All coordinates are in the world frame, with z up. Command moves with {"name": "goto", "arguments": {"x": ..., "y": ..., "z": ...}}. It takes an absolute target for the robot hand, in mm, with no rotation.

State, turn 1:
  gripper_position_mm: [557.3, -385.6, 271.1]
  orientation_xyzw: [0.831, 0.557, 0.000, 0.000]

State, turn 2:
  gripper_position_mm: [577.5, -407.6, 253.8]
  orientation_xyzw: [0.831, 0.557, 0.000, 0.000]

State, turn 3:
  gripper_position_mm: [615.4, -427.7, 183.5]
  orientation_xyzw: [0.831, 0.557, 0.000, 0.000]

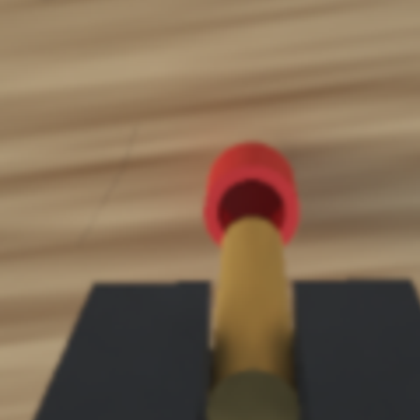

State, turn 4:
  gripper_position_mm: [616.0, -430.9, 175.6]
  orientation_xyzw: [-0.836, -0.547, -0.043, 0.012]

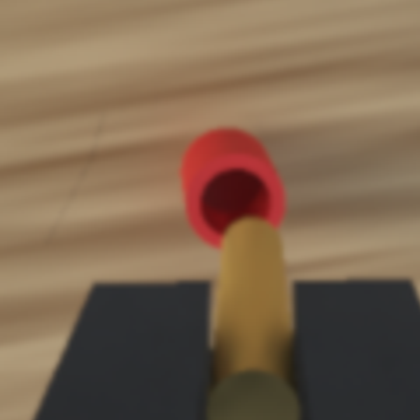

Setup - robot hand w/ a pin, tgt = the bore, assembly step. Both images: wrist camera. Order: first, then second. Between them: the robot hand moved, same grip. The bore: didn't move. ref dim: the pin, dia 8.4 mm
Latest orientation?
[-0.836, -0.547, -0.043, 0.012]
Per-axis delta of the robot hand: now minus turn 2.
[38.5, -23.3, -78.2]
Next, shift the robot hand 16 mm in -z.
{"name": "goto", "arguments": {"x": 616.0, "y": -430.9, "z": 159.6}}
